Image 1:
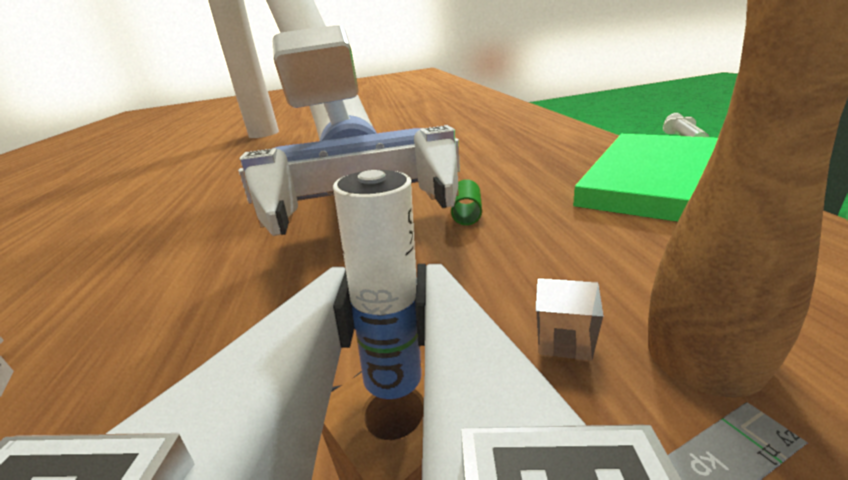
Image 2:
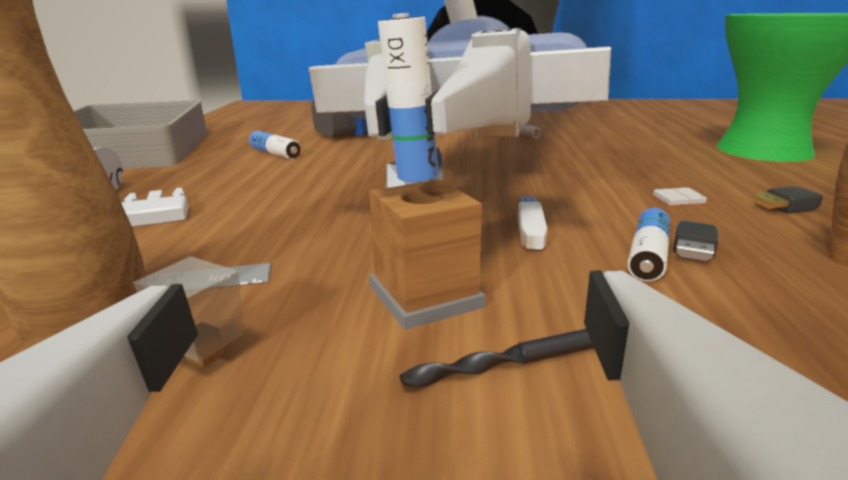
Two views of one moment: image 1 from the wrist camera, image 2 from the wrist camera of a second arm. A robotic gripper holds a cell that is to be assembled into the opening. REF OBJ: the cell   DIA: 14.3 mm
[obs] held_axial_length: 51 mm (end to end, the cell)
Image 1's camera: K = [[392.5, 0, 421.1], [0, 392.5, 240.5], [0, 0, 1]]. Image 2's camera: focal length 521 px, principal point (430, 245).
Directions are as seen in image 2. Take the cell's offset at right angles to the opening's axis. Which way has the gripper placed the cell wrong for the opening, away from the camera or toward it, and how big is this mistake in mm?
Toward the camera, 3.0 mm.
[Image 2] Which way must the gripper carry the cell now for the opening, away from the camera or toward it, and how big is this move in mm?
Away from the camera, 3.0 mm.
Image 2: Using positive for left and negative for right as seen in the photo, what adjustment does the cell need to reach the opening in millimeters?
-1.6 mm
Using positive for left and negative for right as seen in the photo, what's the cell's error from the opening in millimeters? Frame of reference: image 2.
+1.6 mm
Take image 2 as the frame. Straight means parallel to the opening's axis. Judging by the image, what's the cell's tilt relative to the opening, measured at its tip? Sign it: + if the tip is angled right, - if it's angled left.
4°
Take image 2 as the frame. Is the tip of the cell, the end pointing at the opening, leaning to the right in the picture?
Yes
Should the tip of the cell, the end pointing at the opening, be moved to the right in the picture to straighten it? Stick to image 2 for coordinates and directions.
No
